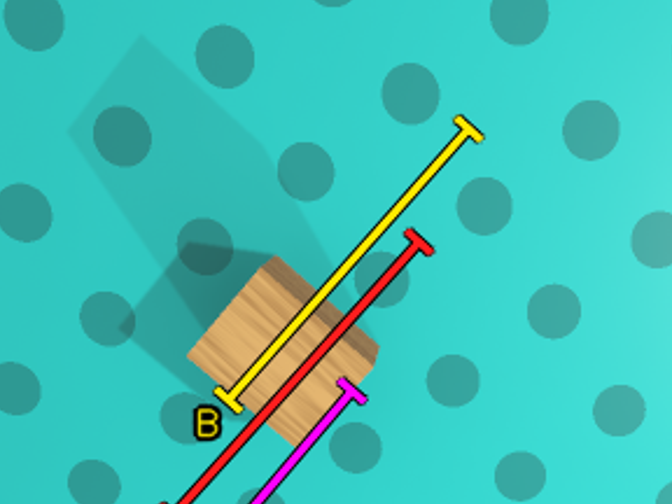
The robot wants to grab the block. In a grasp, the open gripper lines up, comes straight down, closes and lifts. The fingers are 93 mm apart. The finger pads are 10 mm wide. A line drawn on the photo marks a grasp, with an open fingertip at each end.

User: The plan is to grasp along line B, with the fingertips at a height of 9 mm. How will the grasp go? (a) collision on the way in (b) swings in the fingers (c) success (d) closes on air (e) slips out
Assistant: c
